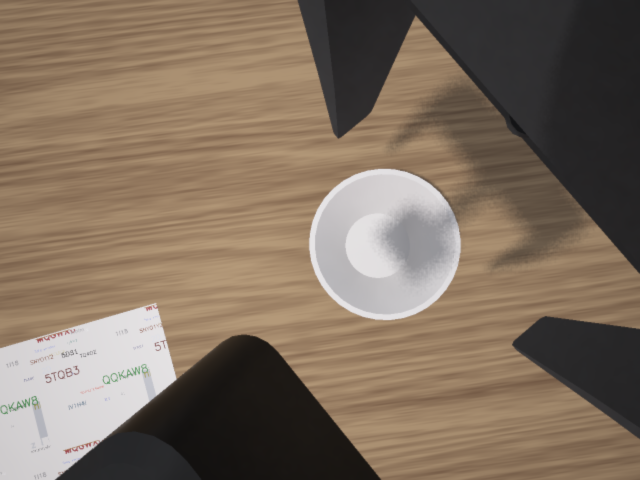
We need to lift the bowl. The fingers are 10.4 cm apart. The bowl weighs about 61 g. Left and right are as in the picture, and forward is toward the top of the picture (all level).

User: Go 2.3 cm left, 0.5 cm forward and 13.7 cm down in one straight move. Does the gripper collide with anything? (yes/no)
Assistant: yes
